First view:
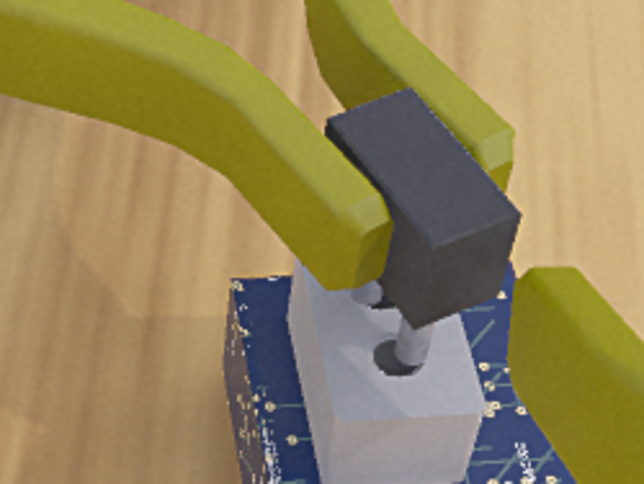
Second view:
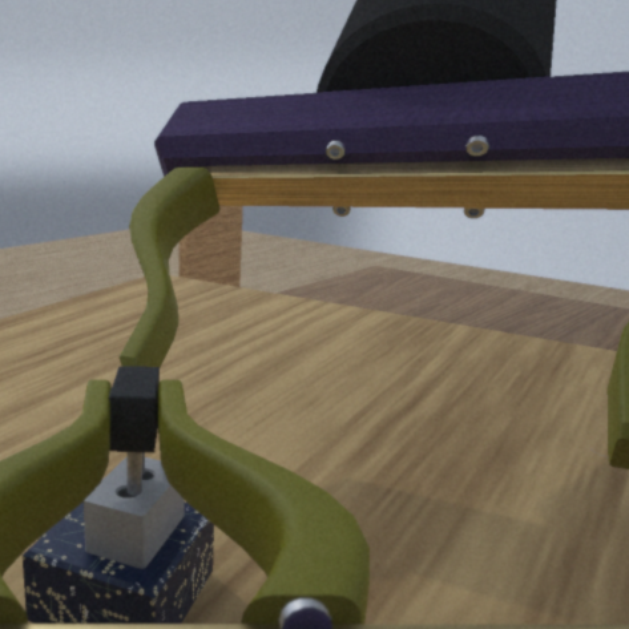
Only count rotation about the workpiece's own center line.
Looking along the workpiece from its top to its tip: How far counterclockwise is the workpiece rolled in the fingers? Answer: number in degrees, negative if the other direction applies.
-5

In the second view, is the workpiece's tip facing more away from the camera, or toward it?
Away

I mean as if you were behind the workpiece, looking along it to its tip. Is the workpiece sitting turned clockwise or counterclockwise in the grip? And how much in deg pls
5 degrees clockwise
